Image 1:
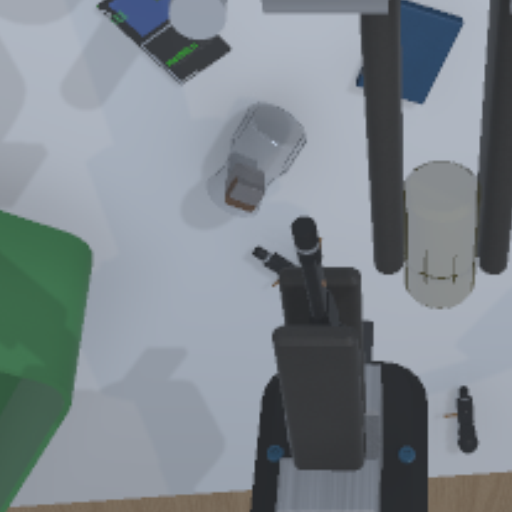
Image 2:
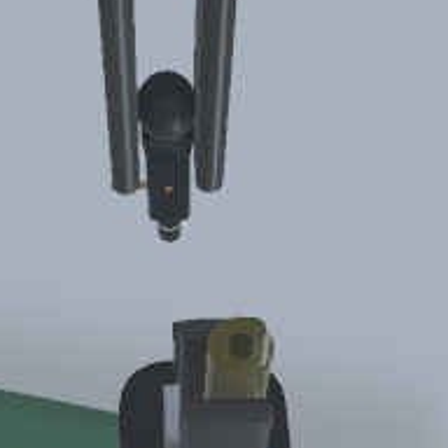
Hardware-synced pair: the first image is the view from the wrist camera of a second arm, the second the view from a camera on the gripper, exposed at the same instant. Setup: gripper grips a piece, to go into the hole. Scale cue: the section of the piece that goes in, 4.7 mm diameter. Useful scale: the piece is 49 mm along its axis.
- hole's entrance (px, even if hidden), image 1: (439, 280)
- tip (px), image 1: (303, 225)
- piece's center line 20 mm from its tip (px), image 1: (316, 285)
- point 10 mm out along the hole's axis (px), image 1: (438, 310)
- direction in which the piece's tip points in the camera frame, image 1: [-0.04, -0.59, -0.81]
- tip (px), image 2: (169, 232)
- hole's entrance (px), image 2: (240, 345)
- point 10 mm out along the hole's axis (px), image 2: (243, 321)
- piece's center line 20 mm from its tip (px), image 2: (168, 180)
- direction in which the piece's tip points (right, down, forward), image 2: [0.04, 0.54, 0.84]
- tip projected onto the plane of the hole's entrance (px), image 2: (169, 234)
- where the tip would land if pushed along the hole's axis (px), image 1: (303, 223)

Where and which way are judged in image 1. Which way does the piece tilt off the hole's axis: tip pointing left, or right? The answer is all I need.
left

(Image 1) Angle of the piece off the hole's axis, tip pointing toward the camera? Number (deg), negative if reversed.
0

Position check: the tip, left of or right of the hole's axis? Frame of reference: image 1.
left

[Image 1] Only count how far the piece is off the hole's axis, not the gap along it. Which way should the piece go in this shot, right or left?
It should go right.

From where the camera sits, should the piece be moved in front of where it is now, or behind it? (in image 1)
in front

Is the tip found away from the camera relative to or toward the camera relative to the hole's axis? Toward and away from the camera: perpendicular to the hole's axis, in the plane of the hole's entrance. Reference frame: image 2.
away

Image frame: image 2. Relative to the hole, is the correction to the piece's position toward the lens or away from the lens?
Toward the lens
